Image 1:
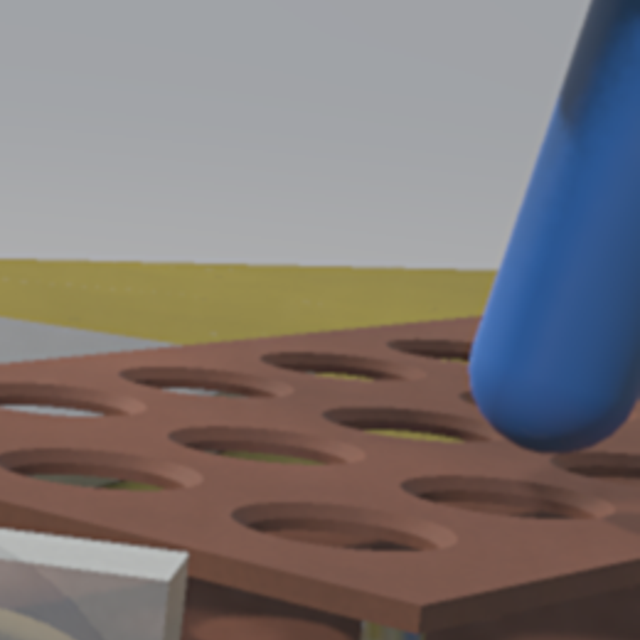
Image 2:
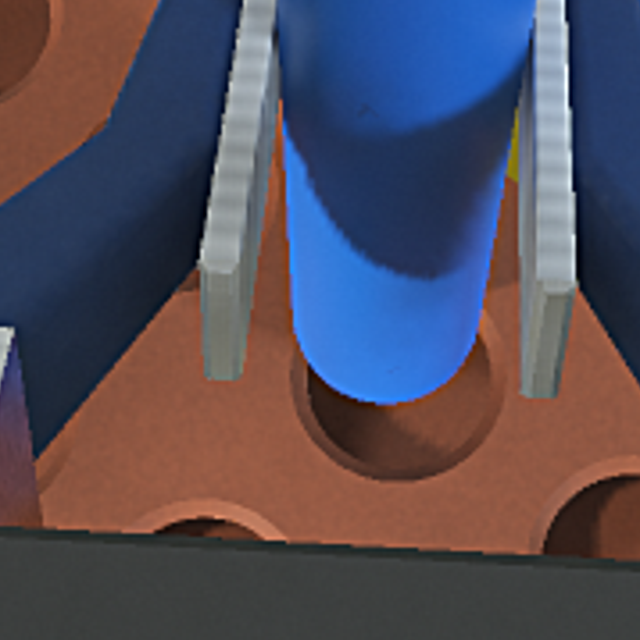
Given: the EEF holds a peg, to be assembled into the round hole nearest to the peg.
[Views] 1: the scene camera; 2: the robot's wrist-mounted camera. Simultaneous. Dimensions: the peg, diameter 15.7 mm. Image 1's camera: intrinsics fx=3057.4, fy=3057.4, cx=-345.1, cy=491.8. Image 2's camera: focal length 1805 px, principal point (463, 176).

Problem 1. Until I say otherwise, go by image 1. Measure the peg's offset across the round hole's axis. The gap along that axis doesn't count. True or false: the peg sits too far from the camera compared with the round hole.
True
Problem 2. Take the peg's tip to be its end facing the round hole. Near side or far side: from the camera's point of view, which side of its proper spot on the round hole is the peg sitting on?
Far side
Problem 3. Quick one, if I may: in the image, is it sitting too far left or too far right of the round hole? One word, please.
right
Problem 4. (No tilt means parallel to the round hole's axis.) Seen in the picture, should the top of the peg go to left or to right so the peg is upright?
left
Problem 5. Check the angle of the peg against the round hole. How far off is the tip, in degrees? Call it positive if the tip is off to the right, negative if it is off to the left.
-11°
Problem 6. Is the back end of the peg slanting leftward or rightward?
It slants rightward.
